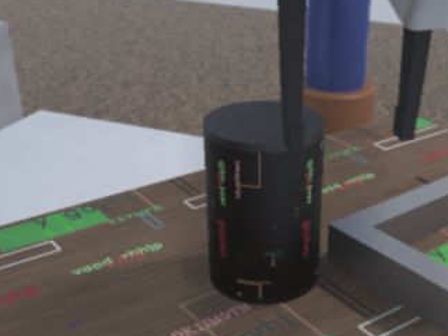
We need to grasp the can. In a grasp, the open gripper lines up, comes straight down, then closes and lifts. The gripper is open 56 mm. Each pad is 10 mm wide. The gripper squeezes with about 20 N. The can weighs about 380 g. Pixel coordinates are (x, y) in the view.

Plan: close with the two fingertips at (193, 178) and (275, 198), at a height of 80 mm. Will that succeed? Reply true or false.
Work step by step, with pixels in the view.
Way in: clear.
The fingers overlap it by 30 mm from their tips.
They meet a corner or a slope.
That's too steep for friction to hold.
Answer: false
